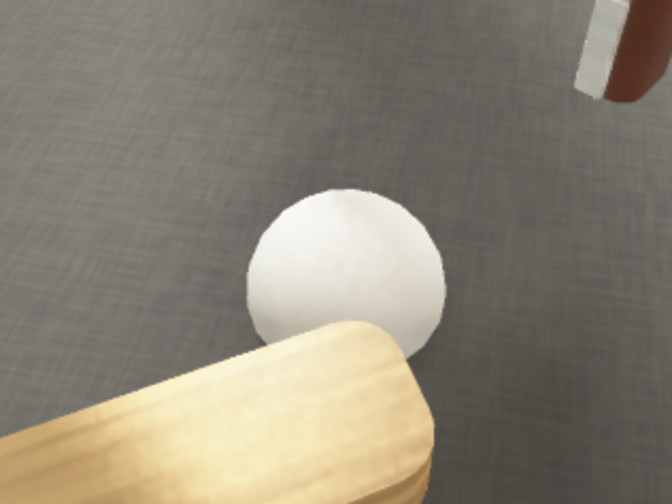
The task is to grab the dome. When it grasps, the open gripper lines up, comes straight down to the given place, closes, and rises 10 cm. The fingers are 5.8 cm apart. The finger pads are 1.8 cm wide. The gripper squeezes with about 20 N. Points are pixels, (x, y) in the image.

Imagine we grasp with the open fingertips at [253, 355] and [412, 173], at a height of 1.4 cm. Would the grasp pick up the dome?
No.
